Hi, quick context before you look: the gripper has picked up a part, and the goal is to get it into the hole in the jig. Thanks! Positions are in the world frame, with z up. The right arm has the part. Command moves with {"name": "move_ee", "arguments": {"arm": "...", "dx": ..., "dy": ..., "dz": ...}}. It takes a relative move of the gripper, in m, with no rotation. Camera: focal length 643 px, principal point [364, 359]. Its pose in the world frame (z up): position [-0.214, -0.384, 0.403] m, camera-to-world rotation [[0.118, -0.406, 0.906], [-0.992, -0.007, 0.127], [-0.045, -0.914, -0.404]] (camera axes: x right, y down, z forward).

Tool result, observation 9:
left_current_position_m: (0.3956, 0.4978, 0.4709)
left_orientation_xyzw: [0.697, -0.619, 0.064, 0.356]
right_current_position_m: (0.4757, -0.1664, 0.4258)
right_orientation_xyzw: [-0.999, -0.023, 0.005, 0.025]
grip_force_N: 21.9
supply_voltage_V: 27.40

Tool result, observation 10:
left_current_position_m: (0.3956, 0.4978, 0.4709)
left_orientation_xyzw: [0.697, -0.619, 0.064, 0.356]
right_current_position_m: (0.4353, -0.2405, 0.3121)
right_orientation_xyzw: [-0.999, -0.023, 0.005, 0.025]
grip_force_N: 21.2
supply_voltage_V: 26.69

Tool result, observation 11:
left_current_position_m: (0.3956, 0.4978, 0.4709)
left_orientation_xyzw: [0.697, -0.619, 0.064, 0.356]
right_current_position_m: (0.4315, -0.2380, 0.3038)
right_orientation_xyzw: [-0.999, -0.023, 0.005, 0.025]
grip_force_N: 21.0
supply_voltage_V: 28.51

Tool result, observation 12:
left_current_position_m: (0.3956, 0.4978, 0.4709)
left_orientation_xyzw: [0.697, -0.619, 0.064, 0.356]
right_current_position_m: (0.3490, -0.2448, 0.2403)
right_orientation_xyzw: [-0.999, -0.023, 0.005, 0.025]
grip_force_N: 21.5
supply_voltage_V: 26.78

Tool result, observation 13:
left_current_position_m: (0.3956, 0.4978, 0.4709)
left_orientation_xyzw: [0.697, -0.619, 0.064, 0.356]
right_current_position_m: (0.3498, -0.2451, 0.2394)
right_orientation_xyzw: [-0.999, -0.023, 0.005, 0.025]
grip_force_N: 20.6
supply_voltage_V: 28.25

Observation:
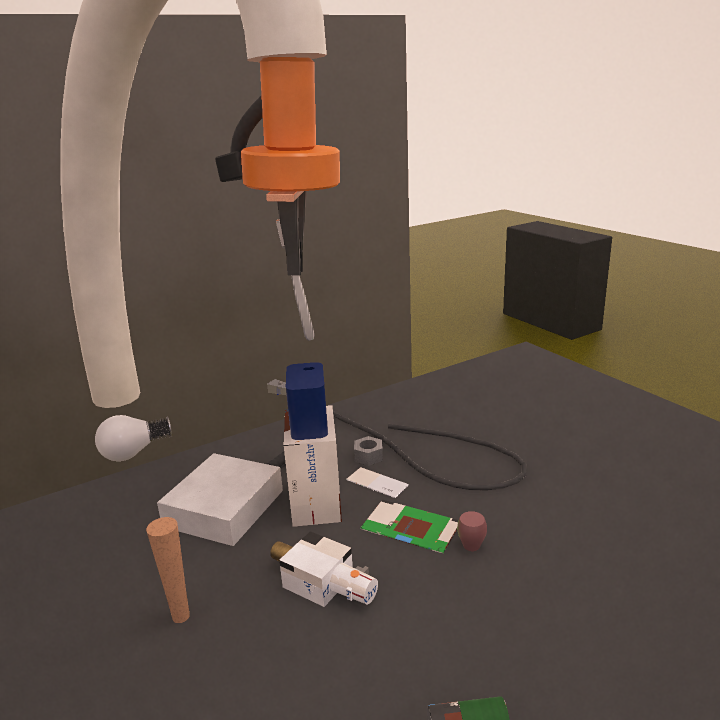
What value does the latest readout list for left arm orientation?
[0.697, -0.619, 0.064, 0.356]

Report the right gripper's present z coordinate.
0.2394 m

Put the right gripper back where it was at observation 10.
{"name": "move_ee", "arguments": {"arm": "right", "dx": 0.0855, "dy": 0.0046, "dz": 0.0727}}
